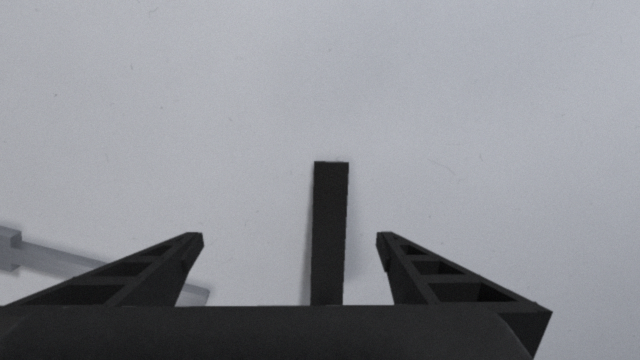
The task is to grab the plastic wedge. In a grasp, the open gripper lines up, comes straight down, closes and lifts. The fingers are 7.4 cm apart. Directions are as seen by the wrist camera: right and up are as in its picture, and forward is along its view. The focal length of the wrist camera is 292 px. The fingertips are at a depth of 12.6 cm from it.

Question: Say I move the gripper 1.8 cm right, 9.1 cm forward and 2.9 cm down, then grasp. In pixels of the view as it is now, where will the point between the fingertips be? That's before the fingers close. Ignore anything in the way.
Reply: (327, 253)

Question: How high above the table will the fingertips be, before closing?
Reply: 0.8 cm

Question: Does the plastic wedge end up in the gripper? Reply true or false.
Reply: true

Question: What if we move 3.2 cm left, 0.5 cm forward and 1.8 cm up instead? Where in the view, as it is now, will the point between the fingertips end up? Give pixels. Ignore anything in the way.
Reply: (219, 195)

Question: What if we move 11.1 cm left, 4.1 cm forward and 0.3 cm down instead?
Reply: (103, 229)

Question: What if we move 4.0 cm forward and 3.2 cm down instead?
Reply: (297, 281)

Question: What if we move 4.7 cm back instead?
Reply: (272, 273)

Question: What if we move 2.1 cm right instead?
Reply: (338, 238)

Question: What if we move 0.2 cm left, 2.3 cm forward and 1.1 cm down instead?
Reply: (290, 251)

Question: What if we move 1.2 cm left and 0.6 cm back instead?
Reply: (259, 241)

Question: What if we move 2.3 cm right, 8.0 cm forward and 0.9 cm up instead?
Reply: (334, 202)
